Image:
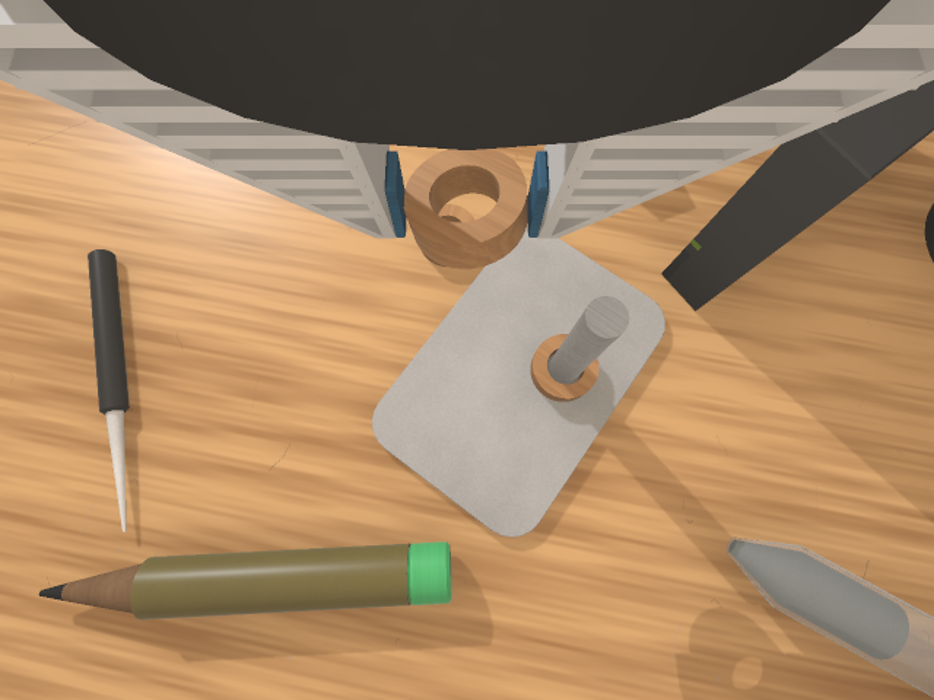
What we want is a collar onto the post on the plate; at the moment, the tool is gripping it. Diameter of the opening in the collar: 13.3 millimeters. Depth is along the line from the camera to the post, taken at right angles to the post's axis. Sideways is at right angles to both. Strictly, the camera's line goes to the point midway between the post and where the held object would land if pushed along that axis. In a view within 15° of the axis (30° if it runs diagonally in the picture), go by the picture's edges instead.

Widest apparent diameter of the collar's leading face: 116 px
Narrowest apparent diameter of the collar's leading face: 93 px
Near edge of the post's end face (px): [600, 336]

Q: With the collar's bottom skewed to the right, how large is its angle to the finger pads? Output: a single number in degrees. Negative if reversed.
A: 7
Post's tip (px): [607, 316]
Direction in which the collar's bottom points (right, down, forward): [0.13, 0.39, 0.91]

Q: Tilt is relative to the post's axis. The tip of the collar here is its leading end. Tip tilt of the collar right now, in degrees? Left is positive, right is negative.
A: -10°
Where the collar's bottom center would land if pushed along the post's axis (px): [469, 274]
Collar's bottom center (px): [469, 220]
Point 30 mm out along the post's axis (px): [648, 267]
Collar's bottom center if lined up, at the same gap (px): [644, 272]
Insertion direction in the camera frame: [0.00, 0.25, 0.97]

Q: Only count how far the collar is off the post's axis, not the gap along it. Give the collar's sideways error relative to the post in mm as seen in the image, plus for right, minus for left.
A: -35.9 mm

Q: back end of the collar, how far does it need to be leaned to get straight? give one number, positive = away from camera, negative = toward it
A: -5°

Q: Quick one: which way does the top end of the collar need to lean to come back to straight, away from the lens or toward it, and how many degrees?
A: Toward the lens, 5°
